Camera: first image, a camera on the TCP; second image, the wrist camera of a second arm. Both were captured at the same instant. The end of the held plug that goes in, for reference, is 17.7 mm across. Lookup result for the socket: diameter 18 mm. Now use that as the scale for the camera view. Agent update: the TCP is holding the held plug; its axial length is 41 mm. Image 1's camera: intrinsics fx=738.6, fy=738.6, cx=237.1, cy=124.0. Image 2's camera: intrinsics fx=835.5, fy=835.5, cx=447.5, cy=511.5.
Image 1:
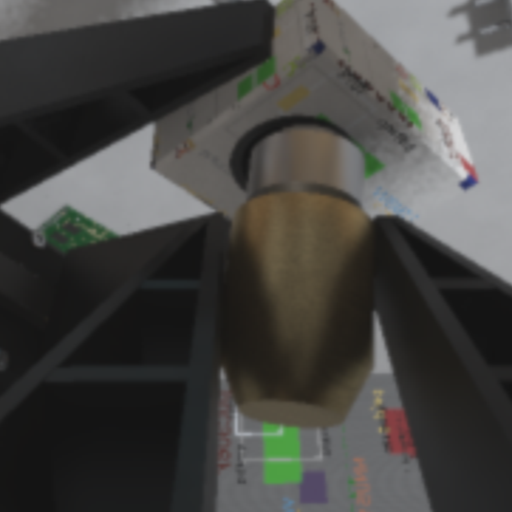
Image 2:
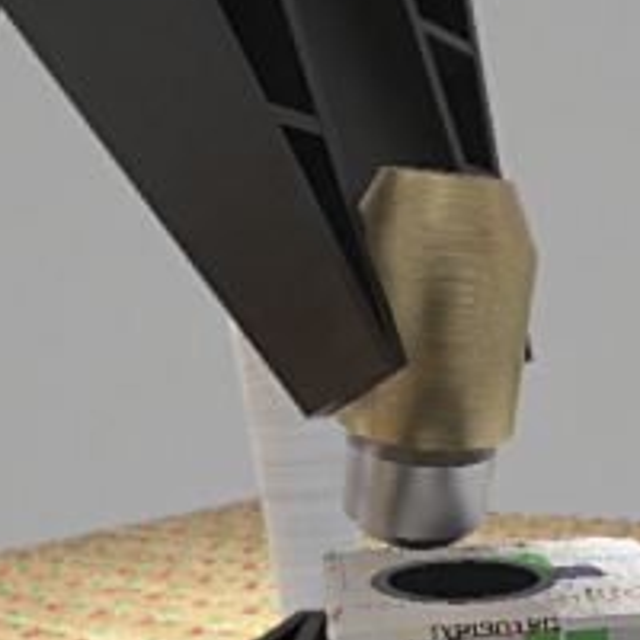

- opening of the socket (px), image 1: [293, 163]
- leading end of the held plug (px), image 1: [308, 147]
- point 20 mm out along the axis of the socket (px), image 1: [302, 256]
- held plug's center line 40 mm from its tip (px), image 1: [290, 410]
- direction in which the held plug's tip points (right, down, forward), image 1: [0.11, -0.83, 0.55]
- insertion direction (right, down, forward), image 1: [-0.01, -0.67, 0.74]
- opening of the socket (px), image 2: [463, 578]
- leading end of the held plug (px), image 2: [413, 527]
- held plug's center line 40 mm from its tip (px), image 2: [447, 180]
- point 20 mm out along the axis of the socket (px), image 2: [460, 406]
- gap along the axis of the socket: 5.0 mm
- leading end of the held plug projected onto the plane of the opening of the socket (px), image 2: [414, 567]
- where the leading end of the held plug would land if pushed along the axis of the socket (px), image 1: [306, 126]

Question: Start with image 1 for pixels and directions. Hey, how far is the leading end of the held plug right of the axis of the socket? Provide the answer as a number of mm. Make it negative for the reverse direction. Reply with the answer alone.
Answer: 2.8

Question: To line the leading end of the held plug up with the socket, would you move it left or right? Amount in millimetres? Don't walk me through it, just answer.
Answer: left, 2.8 mm

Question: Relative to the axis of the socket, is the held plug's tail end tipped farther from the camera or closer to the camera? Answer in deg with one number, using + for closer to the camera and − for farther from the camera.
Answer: -13

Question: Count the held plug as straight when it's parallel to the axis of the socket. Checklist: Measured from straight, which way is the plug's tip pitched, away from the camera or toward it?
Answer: The tip is pitched 13° toward the camera.

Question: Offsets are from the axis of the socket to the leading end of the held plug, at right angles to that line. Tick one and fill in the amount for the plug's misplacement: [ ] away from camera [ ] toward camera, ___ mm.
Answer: Toward camera, 8.2 mm

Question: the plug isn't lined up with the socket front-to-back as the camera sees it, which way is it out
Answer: forward, toward the camera

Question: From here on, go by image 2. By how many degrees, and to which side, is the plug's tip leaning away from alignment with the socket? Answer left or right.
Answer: 7 degrees, left

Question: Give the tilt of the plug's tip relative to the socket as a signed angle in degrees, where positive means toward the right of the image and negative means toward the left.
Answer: -7°
